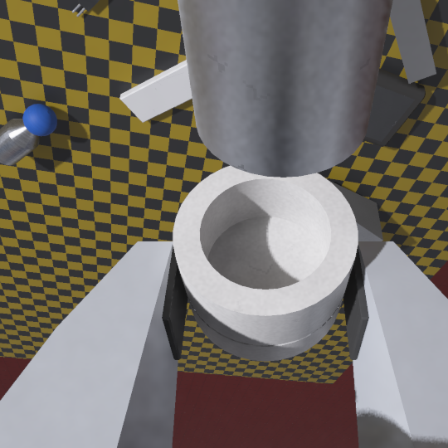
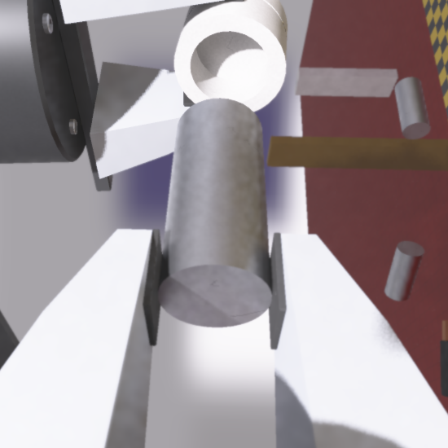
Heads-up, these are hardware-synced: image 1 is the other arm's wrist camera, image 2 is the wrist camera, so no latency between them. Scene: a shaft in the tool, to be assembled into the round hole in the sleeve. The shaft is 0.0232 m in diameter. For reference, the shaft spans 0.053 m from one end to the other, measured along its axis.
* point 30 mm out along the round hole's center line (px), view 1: (265, 106)
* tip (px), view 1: (281, 115)
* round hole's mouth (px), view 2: (229, 69)
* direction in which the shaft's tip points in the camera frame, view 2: [0.03, -0.77, 0.63]
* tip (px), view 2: (219, 134)
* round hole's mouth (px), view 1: (265, 230)
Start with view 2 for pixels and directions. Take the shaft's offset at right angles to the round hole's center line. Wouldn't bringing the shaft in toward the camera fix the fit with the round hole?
Yes
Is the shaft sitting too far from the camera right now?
Yes
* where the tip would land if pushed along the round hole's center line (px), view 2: (229, 75)
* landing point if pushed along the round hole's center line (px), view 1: (277, 230)
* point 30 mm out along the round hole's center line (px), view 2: (218, 131)
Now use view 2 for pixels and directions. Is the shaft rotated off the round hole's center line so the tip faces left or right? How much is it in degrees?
left, 5.1°
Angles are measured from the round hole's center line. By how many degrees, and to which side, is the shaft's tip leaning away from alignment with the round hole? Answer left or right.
5.1 degrees, left
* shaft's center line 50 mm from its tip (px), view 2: (214, 287)
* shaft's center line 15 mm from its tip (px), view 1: (284, 7)
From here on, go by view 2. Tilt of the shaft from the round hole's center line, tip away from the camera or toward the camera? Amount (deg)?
away, 0.9°
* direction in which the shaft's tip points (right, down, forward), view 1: [0.01, 0.59, 0.81]
